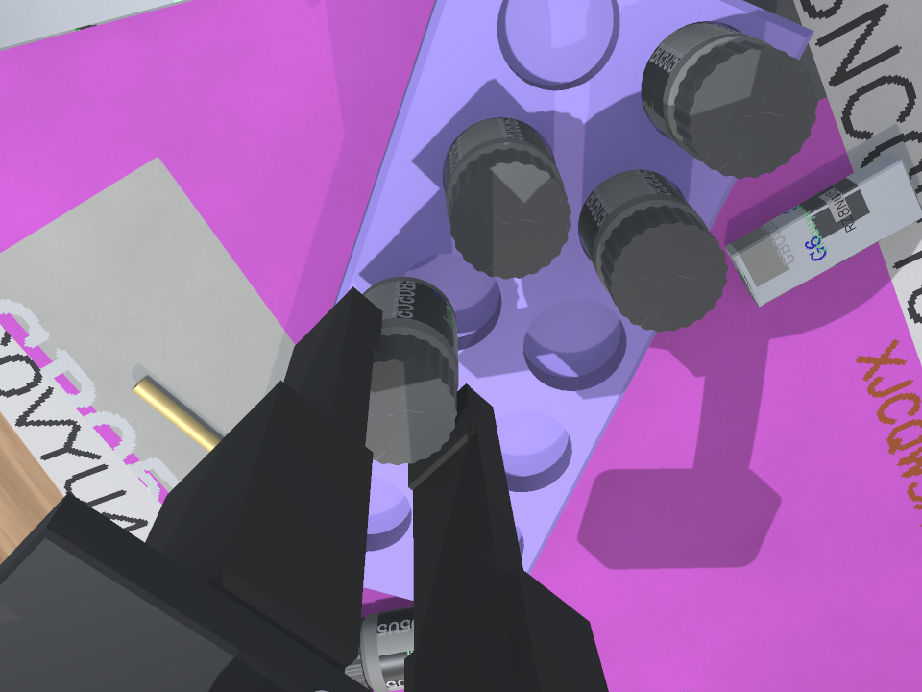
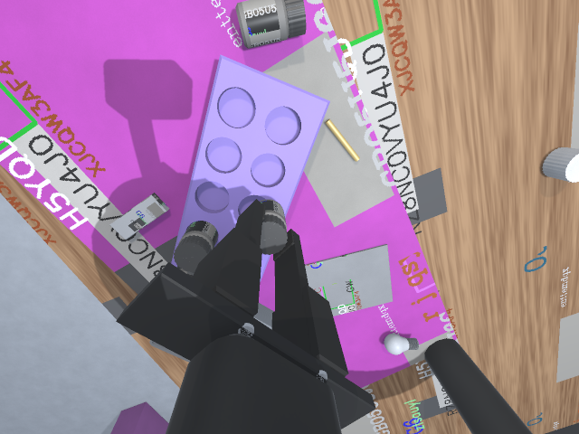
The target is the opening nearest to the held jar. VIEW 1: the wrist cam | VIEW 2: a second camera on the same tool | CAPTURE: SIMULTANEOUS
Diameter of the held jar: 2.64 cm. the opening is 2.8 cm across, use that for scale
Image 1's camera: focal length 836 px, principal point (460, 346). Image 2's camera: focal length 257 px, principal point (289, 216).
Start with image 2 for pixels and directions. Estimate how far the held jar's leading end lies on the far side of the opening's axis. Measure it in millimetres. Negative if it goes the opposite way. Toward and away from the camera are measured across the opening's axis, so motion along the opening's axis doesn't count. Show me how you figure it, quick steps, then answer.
Image 2: leading end at (267, 213), opening at (254, 210)
Image 1: leading end at (404, 322), opening at (448, 303)
Let g be the gap along the axis, d the offset away from image 2's camera, and s the offset to the right in image 2
s ≈ 11.1 mm
In image 2 it looks 1.4 mm out along the axis: 0.36 g + 0.93 d - 0.06 s = 1.4
In image 1 it looks 4.4 mm out along the axis: 0.4 g - 0.91 d - 0.08 s = 4.4
Solving: g = 9.7 mm, d = -1.5 mm
Answer: -1.5
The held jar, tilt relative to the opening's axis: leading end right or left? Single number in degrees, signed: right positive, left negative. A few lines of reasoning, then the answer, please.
Leading end at (267, 213)
30 mm back along its center line: (268, 229)
If it were straight, that would be at (268, 229)
The difference has a component of 0.0 px right
At about 1.4 px/mm, that's 0.0 / 1.4 = 0.0 mm
Its rear end leans asin(0.0 / 30) = 0° that way
Answer: 0
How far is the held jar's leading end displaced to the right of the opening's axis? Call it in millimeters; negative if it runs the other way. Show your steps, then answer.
Leading end at (267, 213), opening at (254, 210)
Gap along the axis ≈ 9.7 mm
Pushed straight in, it lands at (267, 209)
Its miss has a component of 13.1 px right
Scale that way ≈ 1.17 px/mm
Offset = 13.1 / 1.17 = 11.2 mm
Answer: 11.2
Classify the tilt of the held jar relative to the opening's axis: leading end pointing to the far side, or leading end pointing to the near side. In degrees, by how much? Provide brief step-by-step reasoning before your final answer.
If it were straight, the held jar would be seen about 22° from end-on
It's seen about 22° from end-on
Its rear end leans 22 - 22 = 0°
Answer: 0°
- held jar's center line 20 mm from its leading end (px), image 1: (400, 358)
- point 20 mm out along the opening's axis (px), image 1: (449, 336)
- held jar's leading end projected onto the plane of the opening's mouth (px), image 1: (405, 306)
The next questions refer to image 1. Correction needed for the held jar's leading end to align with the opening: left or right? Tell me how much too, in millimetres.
11.2 mm right
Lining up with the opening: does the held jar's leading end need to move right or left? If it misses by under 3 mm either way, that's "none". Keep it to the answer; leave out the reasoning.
right
